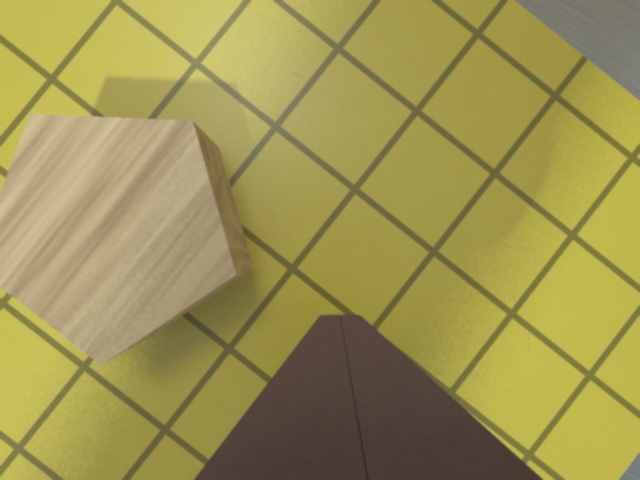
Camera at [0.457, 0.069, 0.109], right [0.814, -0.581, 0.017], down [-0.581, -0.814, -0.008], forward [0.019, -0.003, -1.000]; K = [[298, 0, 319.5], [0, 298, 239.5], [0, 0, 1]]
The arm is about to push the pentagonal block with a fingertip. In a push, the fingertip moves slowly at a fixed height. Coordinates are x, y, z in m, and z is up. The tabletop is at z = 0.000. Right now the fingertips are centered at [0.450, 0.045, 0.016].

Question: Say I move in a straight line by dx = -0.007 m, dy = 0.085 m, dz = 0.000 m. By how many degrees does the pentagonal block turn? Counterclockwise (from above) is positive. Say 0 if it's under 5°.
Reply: 20

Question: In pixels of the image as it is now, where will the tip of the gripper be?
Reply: [162, 109]

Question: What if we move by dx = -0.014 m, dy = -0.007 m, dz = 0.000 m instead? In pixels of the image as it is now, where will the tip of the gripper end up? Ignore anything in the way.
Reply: [314, 363]
